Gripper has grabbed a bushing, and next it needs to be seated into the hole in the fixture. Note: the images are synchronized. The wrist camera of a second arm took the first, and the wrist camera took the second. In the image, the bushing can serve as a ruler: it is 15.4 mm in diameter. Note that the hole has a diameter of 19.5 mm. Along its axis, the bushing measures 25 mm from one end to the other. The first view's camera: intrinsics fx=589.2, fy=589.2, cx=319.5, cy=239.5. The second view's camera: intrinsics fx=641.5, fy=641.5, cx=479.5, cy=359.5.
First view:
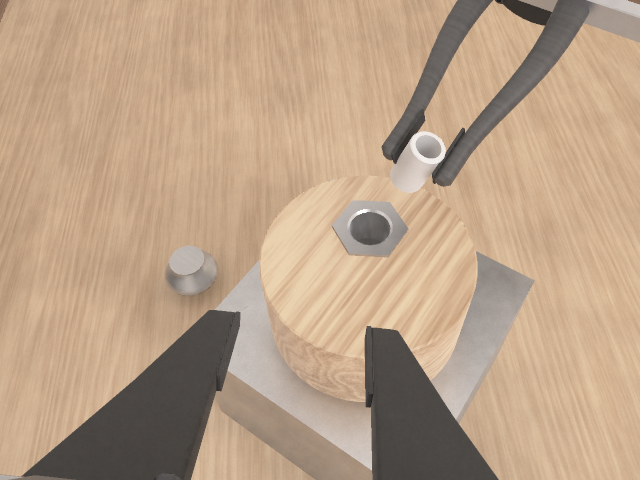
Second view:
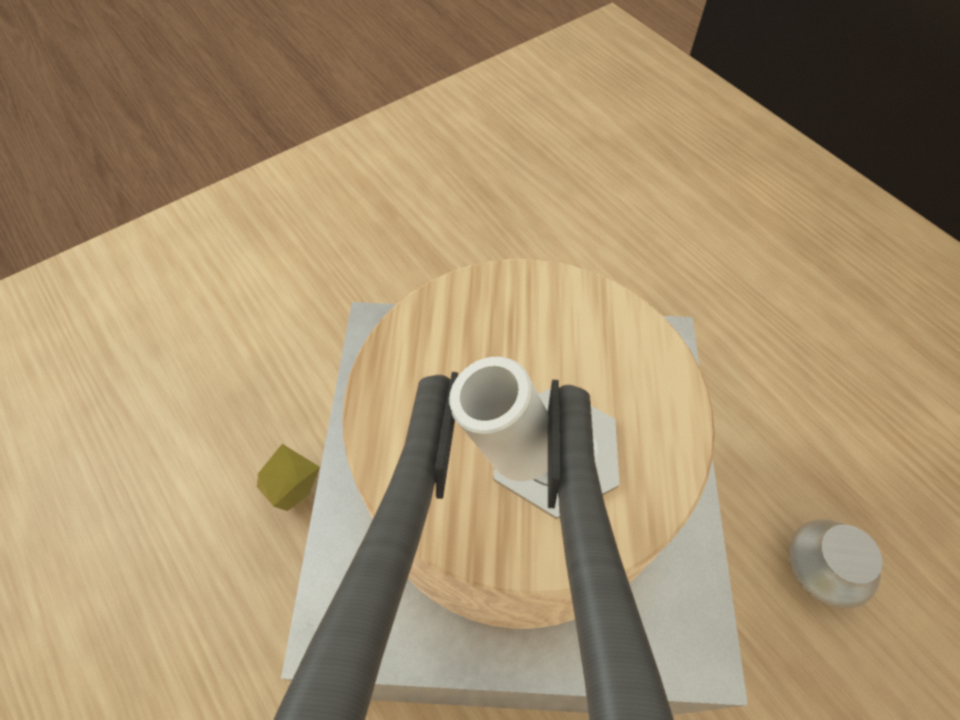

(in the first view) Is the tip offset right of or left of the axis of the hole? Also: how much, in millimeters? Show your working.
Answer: Tip at (406, 177), hole at (370, 226)
Gap along the axis ≈ 29.6 mm
Pushed straight in, it lands at (401, 218)
Its miss has a component of 30.5 px right
Scale that way ≈ 2.1 px/mm
Offset = 30.5 / 2.1 = 14.5 mm
Answer: right, 14.5 mm
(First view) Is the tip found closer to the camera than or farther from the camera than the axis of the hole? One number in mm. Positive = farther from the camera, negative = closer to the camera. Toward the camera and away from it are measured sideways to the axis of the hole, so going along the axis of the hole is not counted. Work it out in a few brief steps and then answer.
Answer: The first view: tip at (406, 177), hole at (370, 226)
The second view: tip at (524, 446), hole at (556, 448)
Let g be the gap along the axis, d the offset away from the first view's camera, and s the offset to the right in the first view
s ≈ 14.5 mm
In the first view it looks 22.5 mm out along the axis: 0.6 g + 0.8 d - 0.03 s = 22.5
In the second view it looks -1.5 mm out along the axis: 0.4 g - 0.68 d - 0.61 s = -1.5
Solving: g = 29.5 mm, d = 6.5 mm
Answer: 6.5
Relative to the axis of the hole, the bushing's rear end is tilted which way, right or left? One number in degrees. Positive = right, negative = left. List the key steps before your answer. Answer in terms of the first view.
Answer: Tip at (406, 177)
20 mm back along its center line: (424, 153)
If it were straight, that would be at (410, 145)
The difference has a component of 14.0 px right
At about 2.46 px/mm, that's 14.0 / 2.46 = 5.7 mm
Its rear end leans asin(5.7 / 20) = 17° that way, so its tip points left
Answer: 17
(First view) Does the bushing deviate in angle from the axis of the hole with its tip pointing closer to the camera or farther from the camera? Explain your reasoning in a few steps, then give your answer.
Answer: Tip at (406, 177)
20 mm back along its center line: (424, 153)
If it were straight, that would be at (410, 145)
The difference has a component of 5.1 px closer to the camera
At about 1.77 px/mm, that's 5.1 / 1.77 = 2.9 mm
Its rear end leans asin(2.9 / 20) = 8° that way, so its tip points farther from the camera
Answer: farther
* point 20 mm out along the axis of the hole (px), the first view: (371, 200)
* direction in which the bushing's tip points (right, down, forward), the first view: [-0.23, 0.40, 0.89]
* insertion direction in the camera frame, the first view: [0.04, 0.58, 0.82]
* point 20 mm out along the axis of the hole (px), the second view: (565, 414)
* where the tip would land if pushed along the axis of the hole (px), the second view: (517, 493)
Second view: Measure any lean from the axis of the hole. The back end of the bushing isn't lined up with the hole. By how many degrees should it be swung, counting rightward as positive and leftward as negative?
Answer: +18°
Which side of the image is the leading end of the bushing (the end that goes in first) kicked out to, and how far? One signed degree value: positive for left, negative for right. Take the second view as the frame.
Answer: -18°
